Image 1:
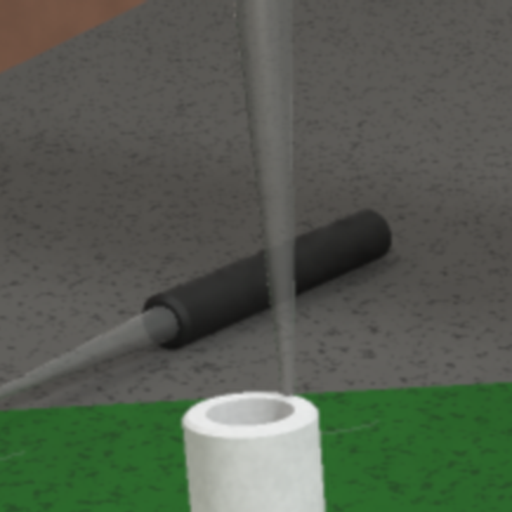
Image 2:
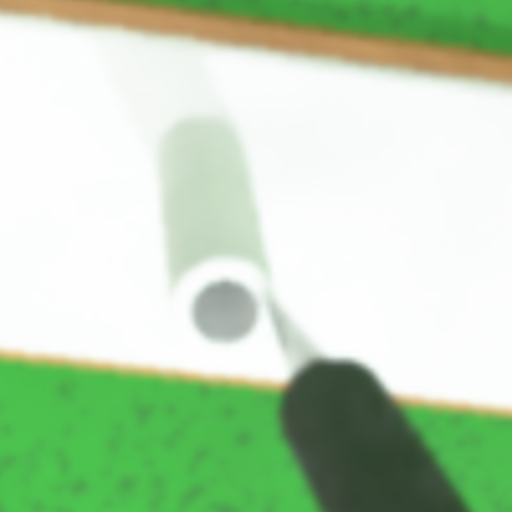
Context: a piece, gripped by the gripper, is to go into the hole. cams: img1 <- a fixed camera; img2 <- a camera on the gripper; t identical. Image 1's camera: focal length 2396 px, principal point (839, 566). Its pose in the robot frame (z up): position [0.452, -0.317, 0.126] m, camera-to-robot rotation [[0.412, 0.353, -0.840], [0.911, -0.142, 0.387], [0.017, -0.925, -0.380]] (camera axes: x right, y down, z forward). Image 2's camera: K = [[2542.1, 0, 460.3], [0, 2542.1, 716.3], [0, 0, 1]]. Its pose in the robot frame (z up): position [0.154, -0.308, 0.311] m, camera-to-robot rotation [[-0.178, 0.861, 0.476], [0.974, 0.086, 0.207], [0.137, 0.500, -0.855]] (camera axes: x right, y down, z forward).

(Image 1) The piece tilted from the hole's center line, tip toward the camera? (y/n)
Yes

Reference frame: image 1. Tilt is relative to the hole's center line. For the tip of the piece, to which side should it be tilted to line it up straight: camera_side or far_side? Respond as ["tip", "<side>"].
["tip", "far_side"]

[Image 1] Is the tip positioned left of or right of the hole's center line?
Right

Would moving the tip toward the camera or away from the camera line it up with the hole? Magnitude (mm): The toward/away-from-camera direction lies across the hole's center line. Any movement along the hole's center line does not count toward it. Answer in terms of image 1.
Toward, 3 mm

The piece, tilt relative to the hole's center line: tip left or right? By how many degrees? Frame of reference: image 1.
0 degrees

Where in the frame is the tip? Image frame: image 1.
(288, 394)

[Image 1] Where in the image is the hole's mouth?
(250, 411)

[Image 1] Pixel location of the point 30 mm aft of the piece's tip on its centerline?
(265, 52)

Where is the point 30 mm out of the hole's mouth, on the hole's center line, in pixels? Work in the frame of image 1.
(222, 69)

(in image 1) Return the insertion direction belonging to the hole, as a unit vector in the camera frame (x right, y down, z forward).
[-0.02, 0.92, 0.38]

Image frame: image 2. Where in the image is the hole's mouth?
(224, 312)

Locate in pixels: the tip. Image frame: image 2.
(266, 293)

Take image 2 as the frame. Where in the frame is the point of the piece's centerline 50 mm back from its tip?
(339, 419)

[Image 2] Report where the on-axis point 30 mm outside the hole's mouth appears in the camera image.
(243, 427)

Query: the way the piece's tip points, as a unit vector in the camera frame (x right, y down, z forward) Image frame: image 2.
[-0.20, -0.37, 0.91]

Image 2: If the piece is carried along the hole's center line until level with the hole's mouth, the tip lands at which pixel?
(266, 292)

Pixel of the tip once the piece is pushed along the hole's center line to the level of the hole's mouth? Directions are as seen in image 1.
(289, 397)
